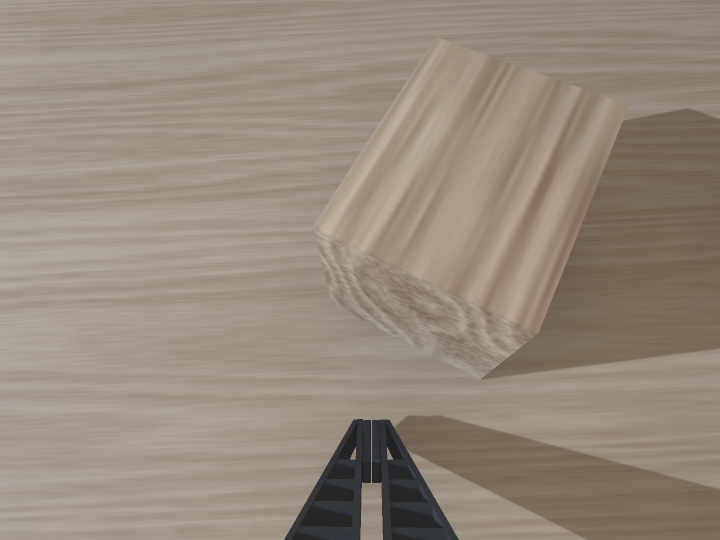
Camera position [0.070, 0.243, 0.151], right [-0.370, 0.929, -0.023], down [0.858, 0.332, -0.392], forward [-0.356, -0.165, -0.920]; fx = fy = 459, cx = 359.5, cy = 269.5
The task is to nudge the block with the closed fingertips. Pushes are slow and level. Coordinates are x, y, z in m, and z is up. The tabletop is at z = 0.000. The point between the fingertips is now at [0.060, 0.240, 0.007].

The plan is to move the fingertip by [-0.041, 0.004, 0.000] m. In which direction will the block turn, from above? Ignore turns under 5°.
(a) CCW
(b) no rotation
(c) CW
b
